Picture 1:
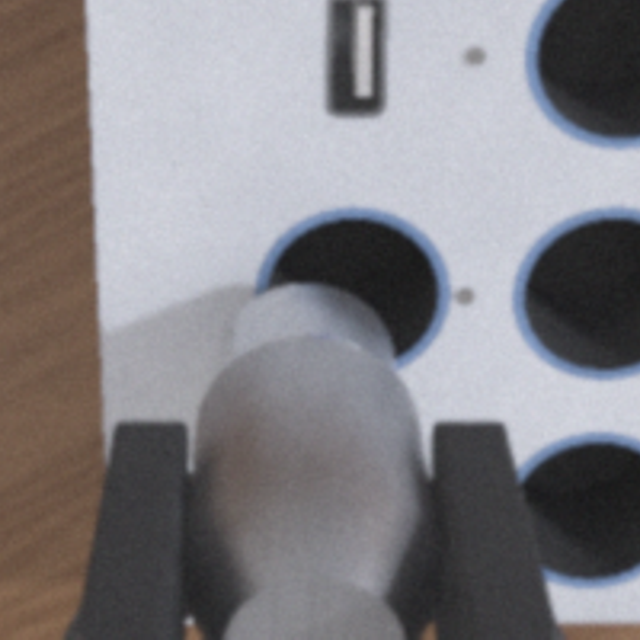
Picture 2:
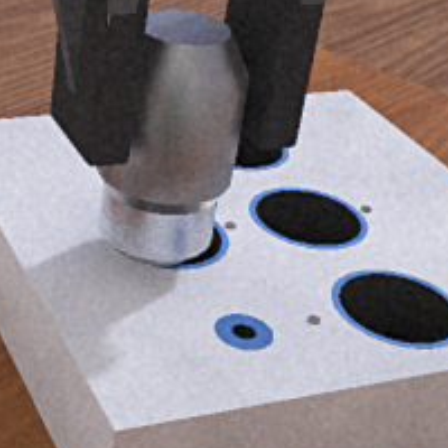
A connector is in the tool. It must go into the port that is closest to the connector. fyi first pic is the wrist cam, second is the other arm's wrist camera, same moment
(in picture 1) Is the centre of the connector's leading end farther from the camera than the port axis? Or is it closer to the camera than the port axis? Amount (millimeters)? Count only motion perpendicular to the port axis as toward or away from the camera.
farther, 5 mm

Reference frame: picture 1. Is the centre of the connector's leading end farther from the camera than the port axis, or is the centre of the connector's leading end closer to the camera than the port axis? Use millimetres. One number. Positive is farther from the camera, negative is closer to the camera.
5
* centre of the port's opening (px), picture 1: [352, 295]
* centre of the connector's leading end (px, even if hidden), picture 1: [304, 346]
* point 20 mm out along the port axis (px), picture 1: [365, 419]
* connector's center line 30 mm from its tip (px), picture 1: [311, 564]
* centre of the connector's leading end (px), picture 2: [152, 243]
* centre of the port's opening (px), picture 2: [167, 234]
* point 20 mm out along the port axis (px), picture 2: [182, 131]
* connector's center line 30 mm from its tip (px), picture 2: [176, 79]
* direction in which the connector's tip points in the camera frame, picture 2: [-0.08, 0.89, 0.45]
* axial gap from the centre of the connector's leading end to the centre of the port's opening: 2 mm
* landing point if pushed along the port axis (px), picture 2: [151, 253]
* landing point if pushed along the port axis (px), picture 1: [304, 335]
